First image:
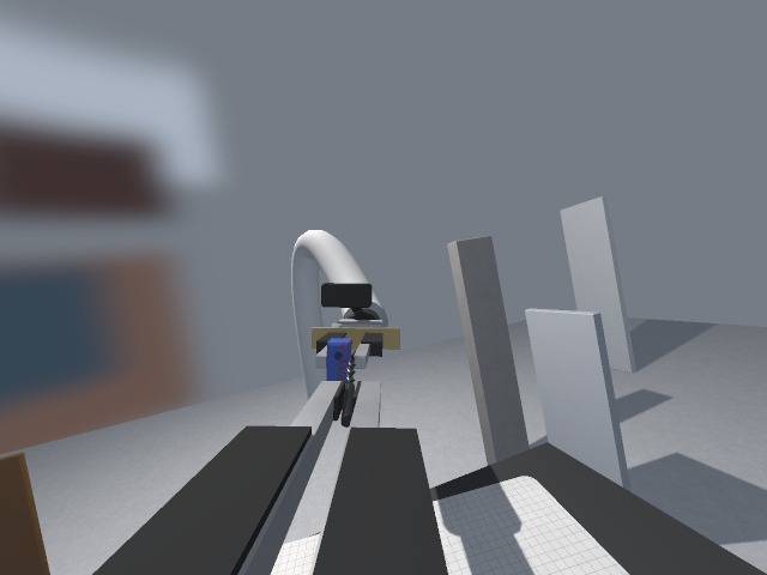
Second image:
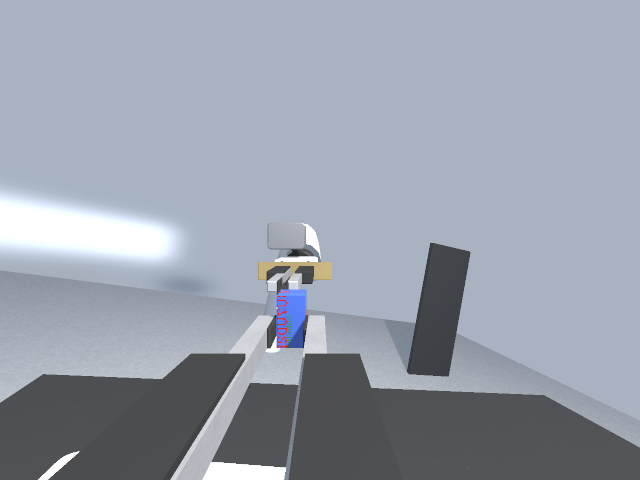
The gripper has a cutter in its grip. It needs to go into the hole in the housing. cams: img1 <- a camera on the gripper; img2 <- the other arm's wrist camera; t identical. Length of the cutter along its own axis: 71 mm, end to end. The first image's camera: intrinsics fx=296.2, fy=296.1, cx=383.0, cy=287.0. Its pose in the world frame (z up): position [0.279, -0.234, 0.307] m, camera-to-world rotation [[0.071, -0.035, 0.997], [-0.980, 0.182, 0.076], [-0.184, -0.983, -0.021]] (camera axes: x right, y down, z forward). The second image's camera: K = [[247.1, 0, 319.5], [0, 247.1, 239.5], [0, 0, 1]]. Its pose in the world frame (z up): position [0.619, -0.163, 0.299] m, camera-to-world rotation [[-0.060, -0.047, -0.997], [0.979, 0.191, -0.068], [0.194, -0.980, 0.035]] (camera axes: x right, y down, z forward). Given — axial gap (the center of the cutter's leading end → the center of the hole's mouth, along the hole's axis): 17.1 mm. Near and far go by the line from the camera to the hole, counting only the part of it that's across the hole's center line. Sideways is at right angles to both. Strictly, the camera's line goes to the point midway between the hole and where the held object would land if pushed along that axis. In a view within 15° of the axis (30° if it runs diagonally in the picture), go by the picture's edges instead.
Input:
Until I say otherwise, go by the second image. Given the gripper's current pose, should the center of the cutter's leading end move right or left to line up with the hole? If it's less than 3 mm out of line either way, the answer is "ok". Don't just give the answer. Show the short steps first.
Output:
Leading end at (279, 295), hole at (293, 303)
Gap along the axis ≈ 17.1 mm
Pushed straight in, it lands at (274, 301)
Its miss has a component of 17.9 px left
Scale that way ≈ 1.67 px/mm
Offset = 17.9 / 1.67 = 10.7 mm
So: right
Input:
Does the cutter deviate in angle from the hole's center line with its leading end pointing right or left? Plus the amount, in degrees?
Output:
right, 2°
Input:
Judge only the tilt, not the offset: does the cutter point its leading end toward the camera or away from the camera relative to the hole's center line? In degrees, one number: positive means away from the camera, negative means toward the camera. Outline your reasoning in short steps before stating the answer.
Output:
Leading end at (279, 295)
50 mm back along its center line: (283, 287)
If it were straight, that would be at (288, 282)
The difference has a component of 6.5 px away from the camera
At about 1.15 px/mm, that's 6.5 / 1.15 = 5.7 mm
Its rear end leans asin(5.7 / 50) = 7° that way, so its leading end points toward the camera
So: -7
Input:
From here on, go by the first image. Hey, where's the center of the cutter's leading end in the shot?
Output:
(352, 360)
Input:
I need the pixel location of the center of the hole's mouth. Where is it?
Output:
(337, 356)
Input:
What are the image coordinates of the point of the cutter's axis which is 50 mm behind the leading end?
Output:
(349, 396)
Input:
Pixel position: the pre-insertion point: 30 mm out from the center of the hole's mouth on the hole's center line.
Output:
(329, 367)
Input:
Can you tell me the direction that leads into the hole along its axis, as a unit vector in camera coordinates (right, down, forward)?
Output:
[0.01, 0.01, 1.00]
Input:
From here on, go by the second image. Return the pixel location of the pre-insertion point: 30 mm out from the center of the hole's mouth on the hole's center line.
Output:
(298, 292)
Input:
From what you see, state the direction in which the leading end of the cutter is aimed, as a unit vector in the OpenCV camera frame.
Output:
[0.08, -0.08, -0.99]
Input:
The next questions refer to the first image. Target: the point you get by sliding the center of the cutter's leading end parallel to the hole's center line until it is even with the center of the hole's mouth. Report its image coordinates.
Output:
(355, 354)
